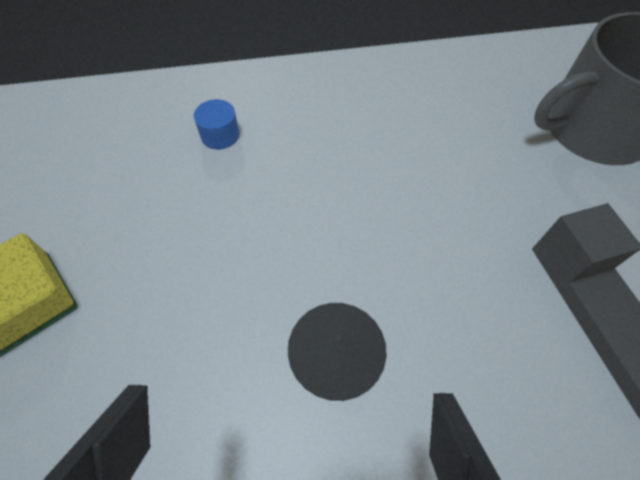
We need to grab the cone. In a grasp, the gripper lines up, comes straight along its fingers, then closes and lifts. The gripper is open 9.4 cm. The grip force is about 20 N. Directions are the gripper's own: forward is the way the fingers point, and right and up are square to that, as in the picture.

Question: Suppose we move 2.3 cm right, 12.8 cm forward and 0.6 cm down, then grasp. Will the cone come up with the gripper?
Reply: No

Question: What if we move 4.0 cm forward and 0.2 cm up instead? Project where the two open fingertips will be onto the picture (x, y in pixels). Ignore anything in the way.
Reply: (187, 358) and (407, 363)

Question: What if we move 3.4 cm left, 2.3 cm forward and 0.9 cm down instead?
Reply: (88, 402) and (327, 408)
